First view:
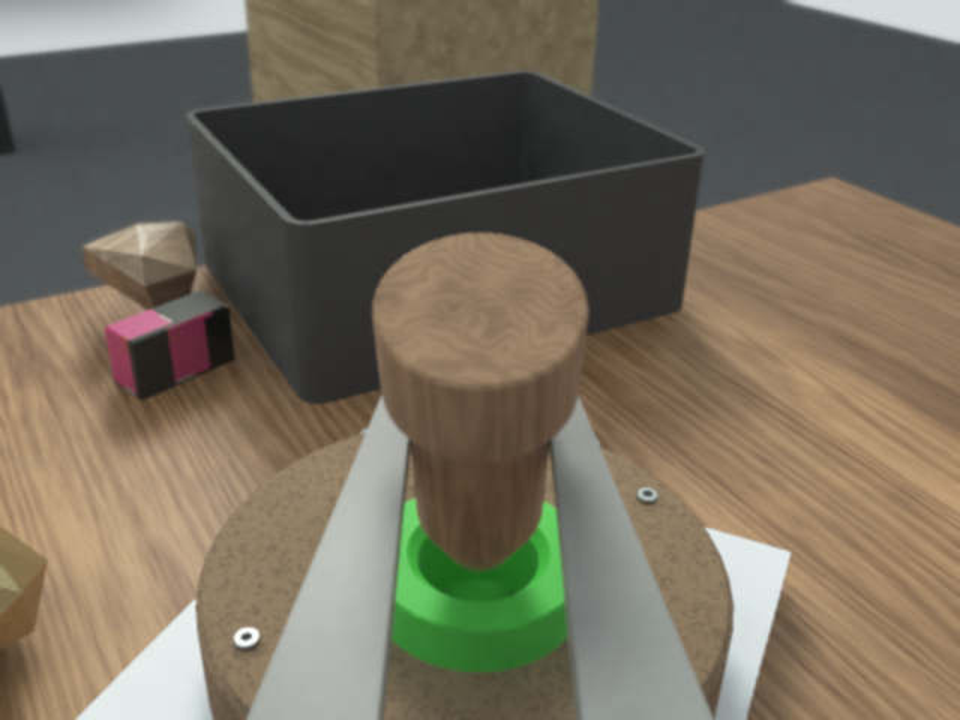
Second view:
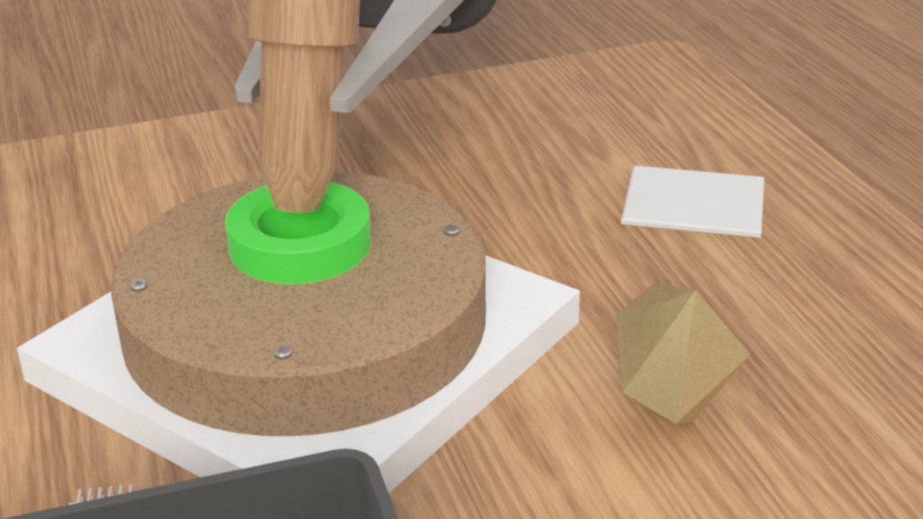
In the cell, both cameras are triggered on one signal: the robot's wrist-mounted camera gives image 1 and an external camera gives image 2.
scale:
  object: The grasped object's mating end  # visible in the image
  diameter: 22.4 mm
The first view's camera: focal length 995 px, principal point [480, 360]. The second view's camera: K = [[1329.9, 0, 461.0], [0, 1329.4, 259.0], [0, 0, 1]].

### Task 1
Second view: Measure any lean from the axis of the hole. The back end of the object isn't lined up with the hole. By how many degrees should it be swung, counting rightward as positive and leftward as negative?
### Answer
-7.6°
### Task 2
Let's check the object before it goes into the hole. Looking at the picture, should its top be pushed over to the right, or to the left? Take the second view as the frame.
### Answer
Left
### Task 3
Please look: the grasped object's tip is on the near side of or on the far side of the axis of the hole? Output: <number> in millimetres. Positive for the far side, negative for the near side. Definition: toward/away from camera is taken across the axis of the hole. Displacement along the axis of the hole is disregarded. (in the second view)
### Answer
+0.1
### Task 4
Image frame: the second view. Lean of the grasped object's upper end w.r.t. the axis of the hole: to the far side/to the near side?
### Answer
Far side
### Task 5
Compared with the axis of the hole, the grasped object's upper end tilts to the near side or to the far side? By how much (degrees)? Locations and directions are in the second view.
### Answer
Far side, 17.4 deg
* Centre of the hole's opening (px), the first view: [478, 550]
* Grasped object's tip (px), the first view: [479, 541]
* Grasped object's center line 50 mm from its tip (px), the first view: [480, 368]
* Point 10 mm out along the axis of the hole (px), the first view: [479, 508]
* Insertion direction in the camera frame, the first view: [-0.02, 0.86, 0.51]
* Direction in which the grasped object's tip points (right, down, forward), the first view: [0.00, 0.65, 0.76]
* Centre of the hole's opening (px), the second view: [297, 214]
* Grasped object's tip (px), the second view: [296, 207]
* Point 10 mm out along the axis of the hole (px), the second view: [294, 183]
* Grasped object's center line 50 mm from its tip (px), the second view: [303, 28]
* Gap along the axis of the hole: 2.1 mm
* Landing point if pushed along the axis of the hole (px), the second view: [296, 214]
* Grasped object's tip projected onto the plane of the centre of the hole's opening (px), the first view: [479, 550]
